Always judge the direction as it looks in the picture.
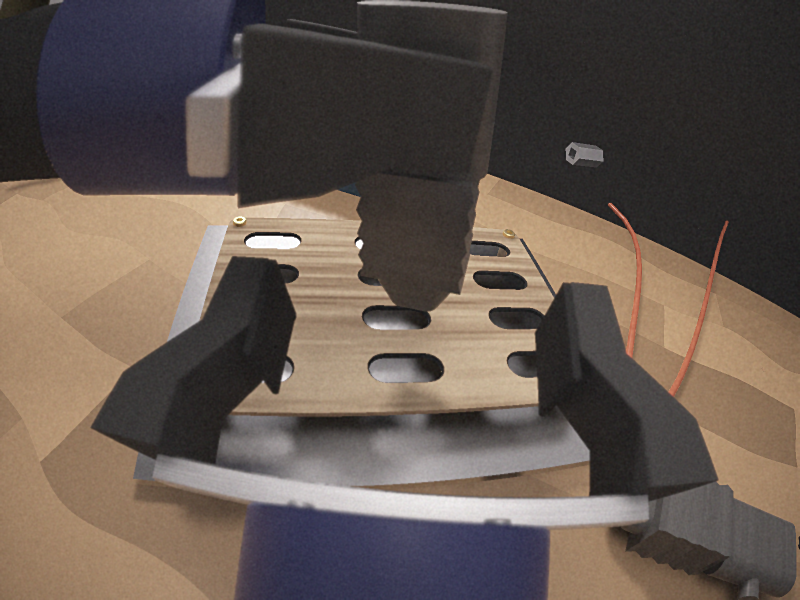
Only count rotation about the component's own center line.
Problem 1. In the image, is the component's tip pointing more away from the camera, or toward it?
Away
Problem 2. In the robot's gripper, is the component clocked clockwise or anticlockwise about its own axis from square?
Clockwise
